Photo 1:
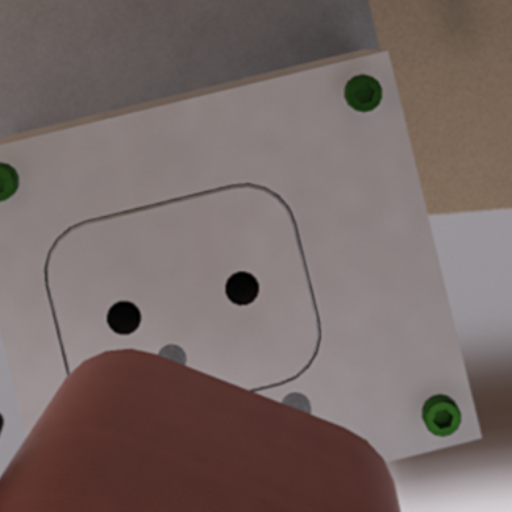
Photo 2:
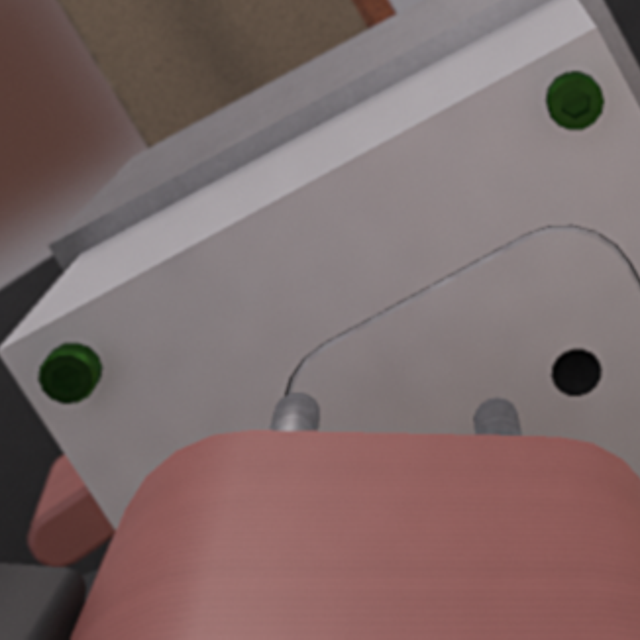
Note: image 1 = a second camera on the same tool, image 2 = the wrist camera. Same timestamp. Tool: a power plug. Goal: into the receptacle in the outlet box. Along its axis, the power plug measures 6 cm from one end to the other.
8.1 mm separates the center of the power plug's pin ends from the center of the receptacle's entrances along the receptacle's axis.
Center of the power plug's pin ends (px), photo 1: (233, 381)
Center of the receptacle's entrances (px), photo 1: (183, 303)
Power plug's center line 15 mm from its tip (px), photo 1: (222, 447)
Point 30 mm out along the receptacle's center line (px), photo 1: (153, 411)
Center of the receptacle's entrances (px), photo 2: (497, 415)
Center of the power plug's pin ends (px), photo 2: (397, 413)
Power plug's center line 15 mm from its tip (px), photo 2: (396, 519)
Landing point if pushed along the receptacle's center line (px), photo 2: (402, 367)
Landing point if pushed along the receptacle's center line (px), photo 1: (235, 354)
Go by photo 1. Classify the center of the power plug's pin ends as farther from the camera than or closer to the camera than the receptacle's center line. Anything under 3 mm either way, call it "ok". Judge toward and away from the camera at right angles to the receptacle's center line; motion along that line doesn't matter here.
Farther
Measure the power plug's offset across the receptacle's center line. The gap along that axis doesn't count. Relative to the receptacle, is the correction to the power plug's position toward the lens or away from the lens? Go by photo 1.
Toward the lens
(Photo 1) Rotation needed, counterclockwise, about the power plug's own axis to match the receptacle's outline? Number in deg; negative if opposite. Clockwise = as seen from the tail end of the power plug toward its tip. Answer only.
34
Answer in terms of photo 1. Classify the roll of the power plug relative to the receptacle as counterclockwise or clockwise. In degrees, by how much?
34° clockwise
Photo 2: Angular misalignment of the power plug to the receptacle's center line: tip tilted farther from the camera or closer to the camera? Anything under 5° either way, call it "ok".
ok
